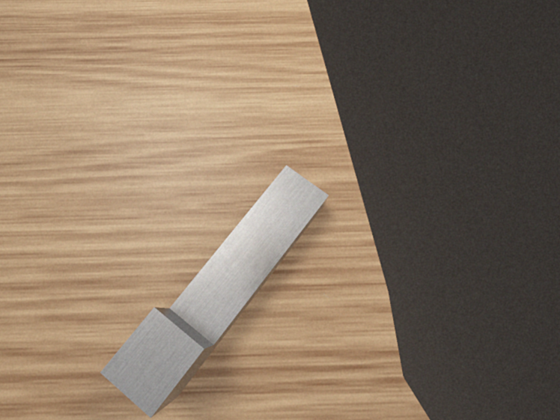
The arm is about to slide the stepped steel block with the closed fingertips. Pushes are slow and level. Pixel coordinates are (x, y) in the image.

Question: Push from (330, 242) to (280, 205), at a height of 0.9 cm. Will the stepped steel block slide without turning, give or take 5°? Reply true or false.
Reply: false
